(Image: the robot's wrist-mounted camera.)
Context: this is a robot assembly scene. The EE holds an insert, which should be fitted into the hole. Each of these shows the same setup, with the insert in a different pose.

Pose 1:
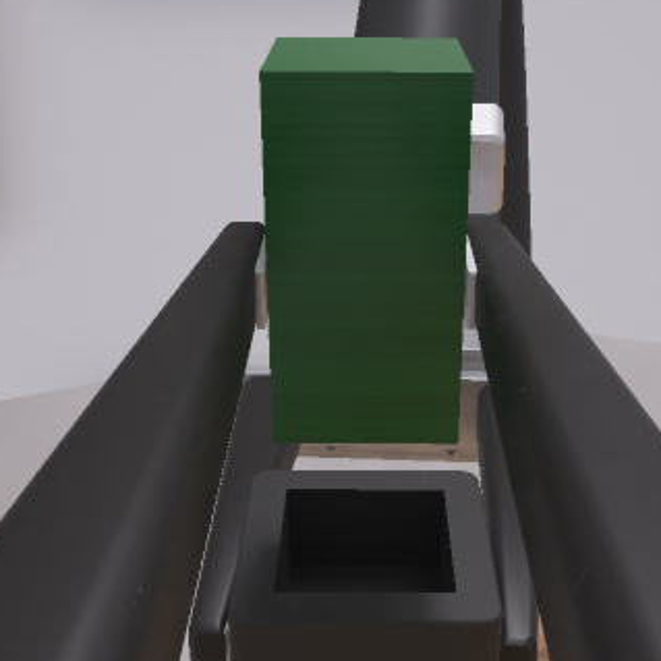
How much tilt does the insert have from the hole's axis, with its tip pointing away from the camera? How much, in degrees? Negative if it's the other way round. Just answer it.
0.0
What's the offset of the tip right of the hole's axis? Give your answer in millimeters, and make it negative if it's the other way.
0
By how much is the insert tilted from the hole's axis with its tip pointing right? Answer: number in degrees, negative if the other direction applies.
0.0
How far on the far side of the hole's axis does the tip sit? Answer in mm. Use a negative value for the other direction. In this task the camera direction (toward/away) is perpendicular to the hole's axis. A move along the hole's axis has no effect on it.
0
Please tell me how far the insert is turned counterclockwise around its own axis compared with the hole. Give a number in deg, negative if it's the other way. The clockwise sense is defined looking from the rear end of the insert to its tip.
0.0
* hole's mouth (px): (365, 537)
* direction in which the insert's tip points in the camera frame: [0.00, 0.93, 0.38]

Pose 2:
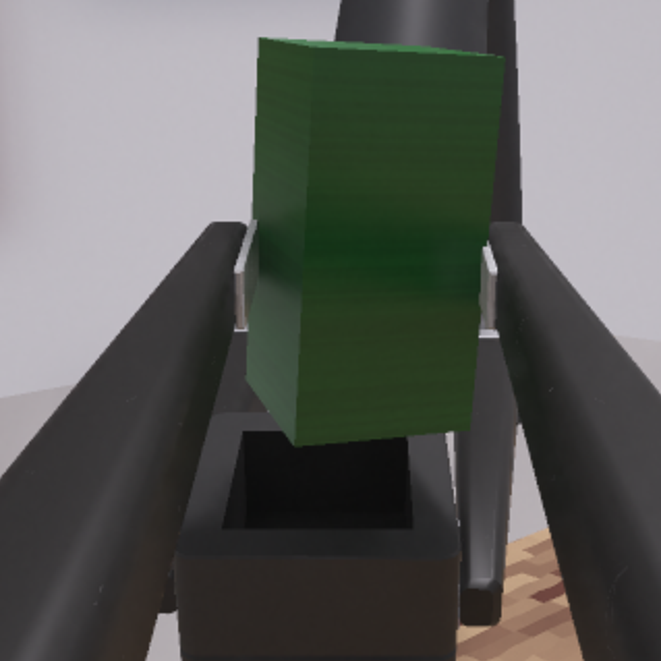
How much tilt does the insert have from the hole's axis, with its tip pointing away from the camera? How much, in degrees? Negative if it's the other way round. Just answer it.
-7.5
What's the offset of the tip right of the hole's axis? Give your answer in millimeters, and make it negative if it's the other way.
+5
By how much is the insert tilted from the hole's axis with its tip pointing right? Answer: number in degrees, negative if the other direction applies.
-3.7
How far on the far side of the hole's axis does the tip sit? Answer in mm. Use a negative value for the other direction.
-1
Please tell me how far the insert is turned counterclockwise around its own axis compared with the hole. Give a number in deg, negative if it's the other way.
+20.5
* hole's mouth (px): (321, 476)
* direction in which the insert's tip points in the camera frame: [-0.06, 0.97, 0.25]

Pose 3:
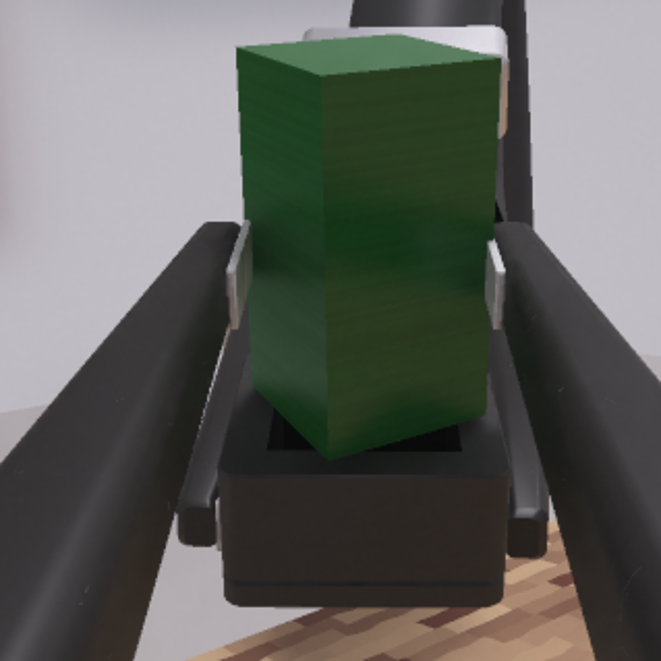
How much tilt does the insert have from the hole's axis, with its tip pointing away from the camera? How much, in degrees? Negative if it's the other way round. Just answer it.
0.0
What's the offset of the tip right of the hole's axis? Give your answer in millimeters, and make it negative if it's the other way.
0
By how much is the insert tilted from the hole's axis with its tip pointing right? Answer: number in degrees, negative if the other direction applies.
+0.4
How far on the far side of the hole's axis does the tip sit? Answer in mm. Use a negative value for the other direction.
0
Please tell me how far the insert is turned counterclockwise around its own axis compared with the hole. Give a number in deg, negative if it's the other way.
+29.2
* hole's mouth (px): (364, 405)
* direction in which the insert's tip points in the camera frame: [0.00, 0.93, 0.36]

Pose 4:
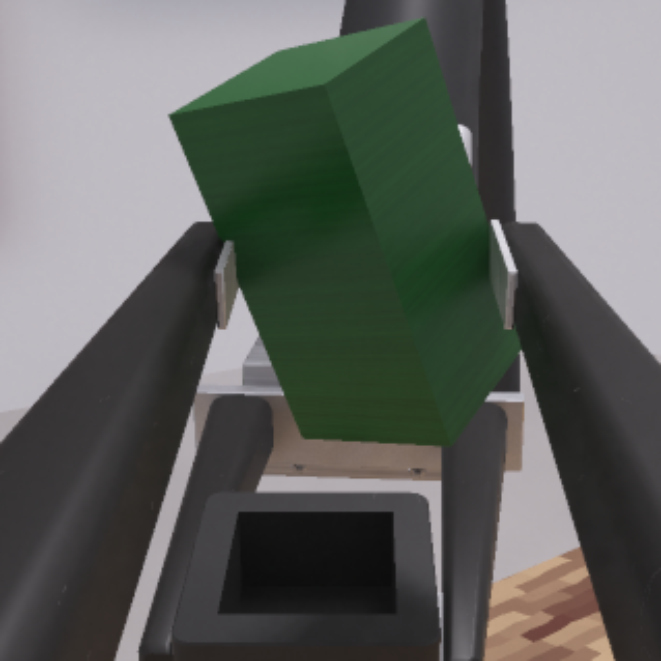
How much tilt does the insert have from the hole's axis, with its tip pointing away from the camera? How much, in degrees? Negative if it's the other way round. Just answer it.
+1.5
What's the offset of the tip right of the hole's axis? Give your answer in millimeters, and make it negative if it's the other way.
+18
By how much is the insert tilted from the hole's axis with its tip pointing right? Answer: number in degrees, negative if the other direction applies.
+18.6
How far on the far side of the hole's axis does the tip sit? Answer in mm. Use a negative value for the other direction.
-1
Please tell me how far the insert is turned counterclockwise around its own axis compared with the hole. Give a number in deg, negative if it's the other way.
-31.5
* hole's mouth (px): (311, 559)
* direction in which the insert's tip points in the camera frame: [0.31, 0.87, 0.37]

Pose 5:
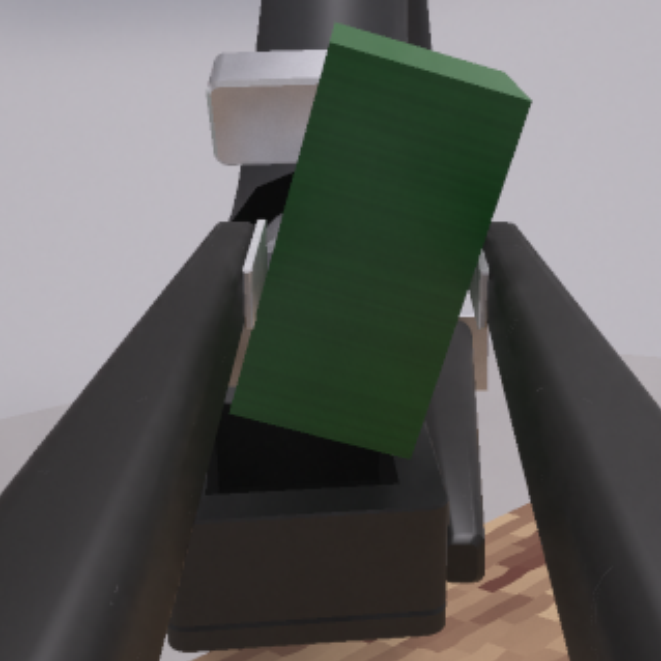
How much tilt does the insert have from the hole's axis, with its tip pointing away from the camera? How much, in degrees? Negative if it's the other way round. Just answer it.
-0.7
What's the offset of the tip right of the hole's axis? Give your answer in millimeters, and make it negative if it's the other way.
+4
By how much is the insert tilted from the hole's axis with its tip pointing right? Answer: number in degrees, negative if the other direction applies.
-16.5
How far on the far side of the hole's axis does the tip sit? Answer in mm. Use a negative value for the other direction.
0
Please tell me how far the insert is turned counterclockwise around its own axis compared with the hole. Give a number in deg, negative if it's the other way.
-5.4
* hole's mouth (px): (299, 441)
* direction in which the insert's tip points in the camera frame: [-0.28, 0.91, 0.32]

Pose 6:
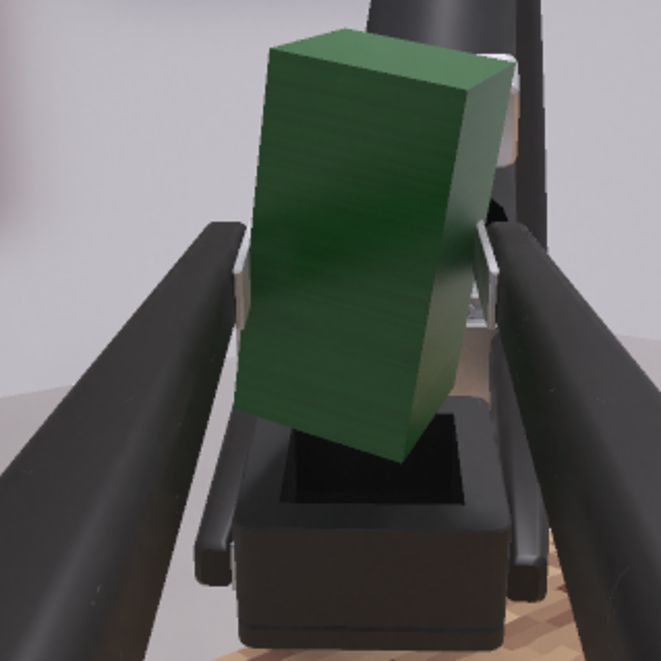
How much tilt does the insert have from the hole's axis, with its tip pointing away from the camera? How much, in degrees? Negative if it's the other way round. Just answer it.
+0.3
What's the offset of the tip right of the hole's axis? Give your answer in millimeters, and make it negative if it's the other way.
-4
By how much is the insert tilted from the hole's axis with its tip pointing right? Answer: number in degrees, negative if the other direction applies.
-7.7
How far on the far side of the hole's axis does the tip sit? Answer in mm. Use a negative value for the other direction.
-3
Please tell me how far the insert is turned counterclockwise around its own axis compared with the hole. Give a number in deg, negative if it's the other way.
-19.5
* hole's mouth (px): (373, 454)
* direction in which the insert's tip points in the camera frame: [-0.14, 0.92, 0.38]

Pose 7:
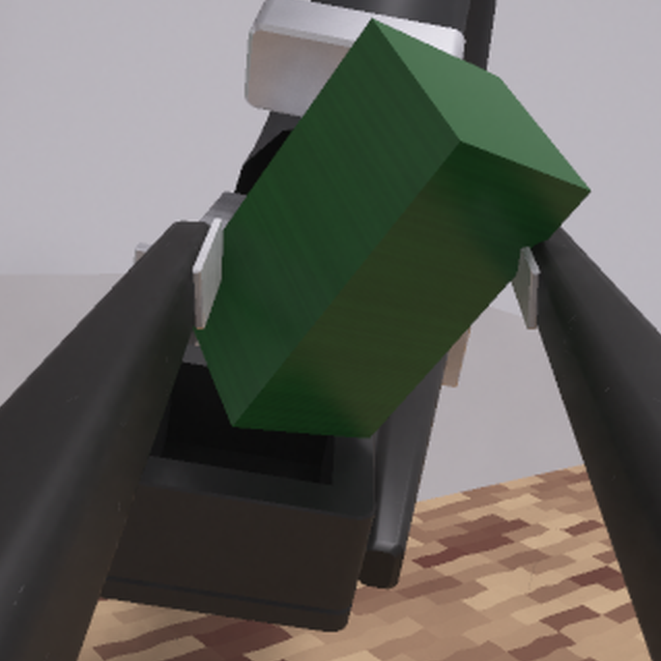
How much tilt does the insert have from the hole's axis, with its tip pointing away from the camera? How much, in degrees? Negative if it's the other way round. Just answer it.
+6.6
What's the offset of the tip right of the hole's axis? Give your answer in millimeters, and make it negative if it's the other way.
+3
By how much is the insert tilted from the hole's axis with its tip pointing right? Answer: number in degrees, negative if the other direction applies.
-23.4
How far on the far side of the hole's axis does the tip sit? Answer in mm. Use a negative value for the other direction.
+2
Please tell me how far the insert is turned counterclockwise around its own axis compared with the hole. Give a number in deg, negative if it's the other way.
+31.6
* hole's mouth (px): (248, 418)
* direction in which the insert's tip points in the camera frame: [-0.57, 0.70, 0.44]

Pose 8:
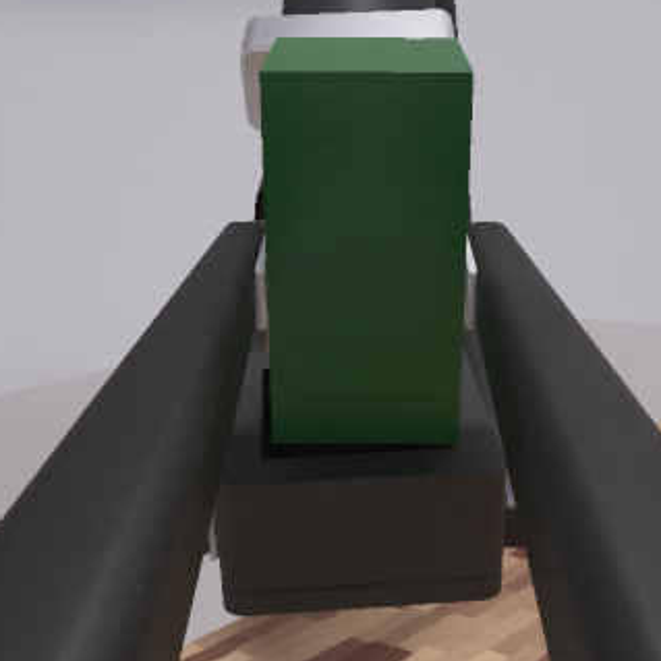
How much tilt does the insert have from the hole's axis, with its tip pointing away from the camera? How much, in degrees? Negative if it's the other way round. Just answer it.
-0.4
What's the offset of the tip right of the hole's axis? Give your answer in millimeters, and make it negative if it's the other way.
+2
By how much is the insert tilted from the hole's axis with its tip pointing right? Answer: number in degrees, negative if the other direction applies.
-1.0
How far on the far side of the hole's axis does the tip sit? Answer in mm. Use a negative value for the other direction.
+1
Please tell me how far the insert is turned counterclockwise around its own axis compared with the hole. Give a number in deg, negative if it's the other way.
-4.7
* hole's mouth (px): (352, 405)
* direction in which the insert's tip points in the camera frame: [0.00, 0.93, 0.38]
